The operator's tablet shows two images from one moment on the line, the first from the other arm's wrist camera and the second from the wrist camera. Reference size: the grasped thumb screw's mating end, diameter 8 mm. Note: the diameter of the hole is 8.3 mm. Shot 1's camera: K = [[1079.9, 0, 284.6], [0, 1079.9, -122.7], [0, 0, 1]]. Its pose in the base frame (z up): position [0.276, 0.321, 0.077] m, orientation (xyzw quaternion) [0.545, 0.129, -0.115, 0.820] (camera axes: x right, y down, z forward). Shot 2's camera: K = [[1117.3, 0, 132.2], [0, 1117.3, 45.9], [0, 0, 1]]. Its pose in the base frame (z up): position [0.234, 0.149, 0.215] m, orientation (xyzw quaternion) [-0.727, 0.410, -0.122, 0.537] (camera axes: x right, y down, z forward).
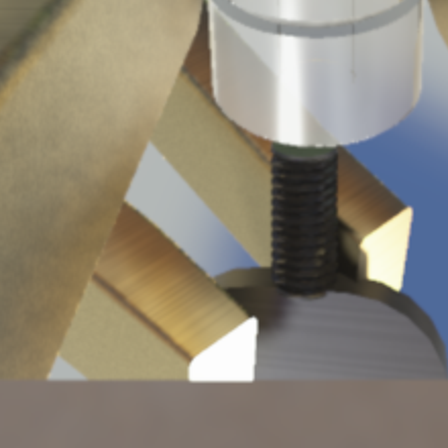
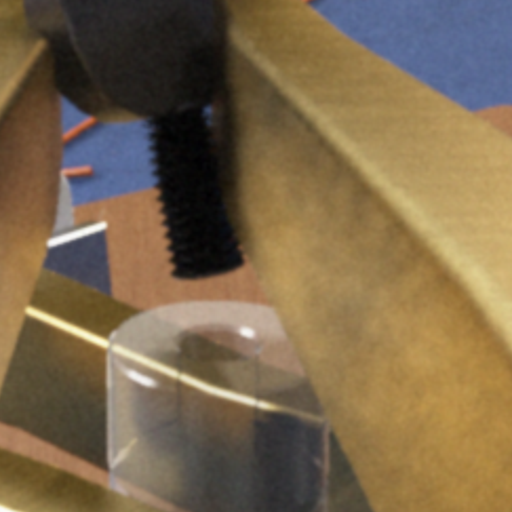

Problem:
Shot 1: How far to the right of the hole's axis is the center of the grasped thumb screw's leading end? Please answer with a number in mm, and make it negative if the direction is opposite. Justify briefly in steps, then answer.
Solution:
Leading end at [304, 144], hole at [316, 83]
Gap along the axis ≈ 8.1 mm
Pushed straight in, it lands at [303, 84]
Its miss has a component of 13.3 px to the left
Scale that way ≈ 9.0 px/mm
Offset = 13.3 / 9.0 = 1.5 mm
So: -1.5
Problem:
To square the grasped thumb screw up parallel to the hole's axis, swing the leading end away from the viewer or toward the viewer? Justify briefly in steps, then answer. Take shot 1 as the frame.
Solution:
Leading end at [304, 144]
20 mm back along its center line: [304, 307]
If it were straight, that would be at [306, 279]
The difference has a component of 32.2 px toward the viewer
At about 6.29 px/mm, that's 32.2 / 6.29 = 5.1 mm
Its rear end leans asin(5.1 / 20) = 15° that way, so its leading end points away from the viewer
So: Toward
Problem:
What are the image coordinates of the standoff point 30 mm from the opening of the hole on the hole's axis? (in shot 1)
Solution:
[318, 290]
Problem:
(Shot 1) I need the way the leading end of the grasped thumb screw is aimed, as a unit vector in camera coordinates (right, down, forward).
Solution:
[0.00, -0.99, -0.15]
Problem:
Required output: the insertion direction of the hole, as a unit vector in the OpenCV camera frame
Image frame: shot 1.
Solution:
[-0.02, -0.92, -0.40]
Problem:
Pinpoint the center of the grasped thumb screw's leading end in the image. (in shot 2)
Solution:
[208, 270]
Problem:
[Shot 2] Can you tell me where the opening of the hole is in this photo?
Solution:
[218, 342]
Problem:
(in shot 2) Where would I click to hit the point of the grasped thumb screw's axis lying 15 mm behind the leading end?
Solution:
[179, 125]
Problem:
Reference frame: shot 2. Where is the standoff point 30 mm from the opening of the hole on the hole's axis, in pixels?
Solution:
[219, 56]
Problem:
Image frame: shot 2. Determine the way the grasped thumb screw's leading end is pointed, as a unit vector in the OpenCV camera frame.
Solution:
[0.20, 0.98, -0.02]
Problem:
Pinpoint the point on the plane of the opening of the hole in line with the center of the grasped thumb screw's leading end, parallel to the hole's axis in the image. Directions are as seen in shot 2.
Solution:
[208, 346]
